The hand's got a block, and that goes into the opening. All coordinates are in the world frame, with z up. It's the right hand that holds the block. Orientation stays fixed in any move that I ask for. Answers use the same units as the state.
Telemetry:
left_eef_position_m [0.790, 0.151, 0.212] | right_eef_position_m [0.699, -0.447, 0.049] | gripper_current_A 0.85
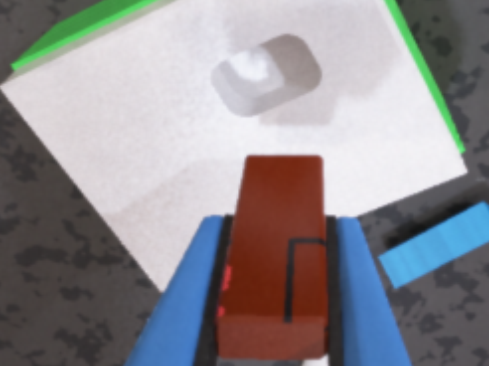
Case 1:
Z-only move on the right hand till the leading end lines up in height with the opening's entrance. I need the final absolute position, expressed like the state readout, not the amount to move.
[0.699, -0.447, 0.040]
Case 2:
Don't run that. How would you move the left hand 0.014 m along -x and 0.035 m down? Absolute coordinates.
[0.776, 0.151, 0.177]
